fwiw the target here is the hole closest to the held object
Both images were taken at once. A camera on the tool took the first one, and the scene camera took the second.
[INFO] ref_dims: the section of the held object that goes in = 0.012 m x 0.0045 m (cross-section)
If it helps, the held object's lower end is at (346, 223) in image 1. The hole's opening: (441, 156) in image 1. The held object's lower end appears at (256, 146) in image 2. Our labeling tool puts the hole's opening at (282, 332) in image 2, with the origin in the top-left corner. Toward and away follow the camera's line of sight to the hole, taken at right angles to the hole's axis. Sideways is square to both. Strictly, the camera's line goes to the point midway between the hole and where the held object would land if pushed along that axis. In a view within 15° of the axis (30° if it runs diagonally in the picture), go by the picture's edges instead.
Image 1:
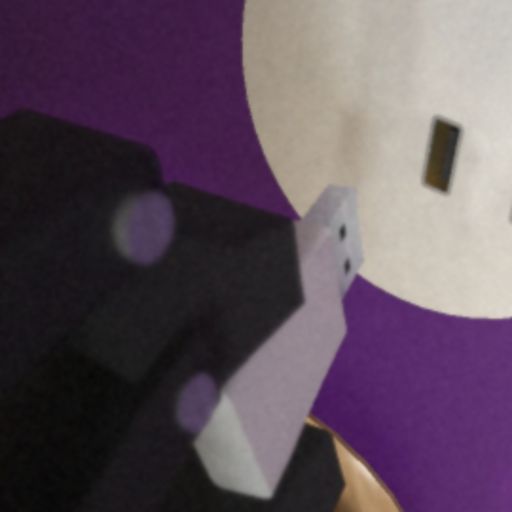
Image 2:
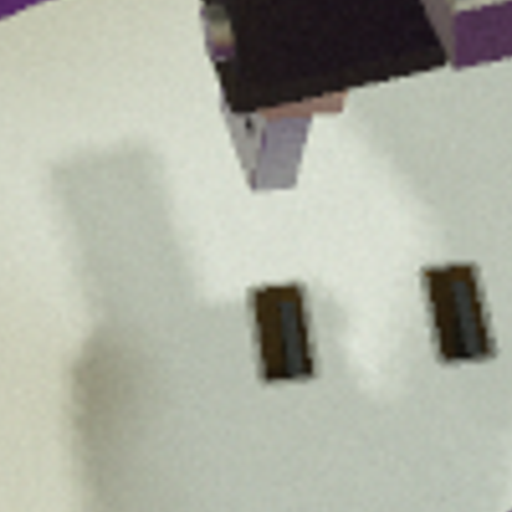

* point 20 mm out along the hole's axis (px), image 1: (376, 209)
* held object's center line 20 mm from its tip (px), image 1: (285, 320)
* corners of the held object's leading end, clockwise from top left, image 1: (328, 182), (357, 186), (364, 261), (337, 257)
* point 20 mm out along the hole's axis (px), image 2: (273, 190)
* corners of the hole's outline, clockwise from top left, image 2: (251, 289), (299, 284), (313, 375), (265, 381)
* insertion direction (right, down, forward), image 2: [0.04, 0.73, 0.68]
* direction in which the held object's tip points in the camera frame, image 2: [-0.17, 0.71, 0.68]
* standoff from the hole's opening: 2.59 cm
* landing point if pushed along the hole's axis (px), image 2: (268, 332)
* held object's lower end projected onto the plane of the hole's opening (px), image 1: (435, 152)
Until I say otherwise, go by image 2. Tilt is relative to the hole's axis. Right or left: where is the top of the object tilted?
right
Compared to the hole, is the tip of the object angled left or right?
Left.
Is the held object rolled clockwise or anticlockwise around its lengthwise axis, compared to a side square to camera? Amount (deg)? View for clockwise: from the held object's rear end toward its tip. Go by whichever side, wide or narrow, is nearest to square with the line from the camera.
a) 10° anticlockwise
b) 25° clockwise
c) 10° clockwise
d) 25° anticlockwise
d
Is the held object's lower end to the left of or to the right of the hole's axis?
left
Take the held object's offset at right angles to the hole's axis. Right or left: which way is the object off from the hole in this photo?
It's off to the left.
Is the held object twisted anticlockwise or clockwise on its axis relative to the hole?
anticlockwise
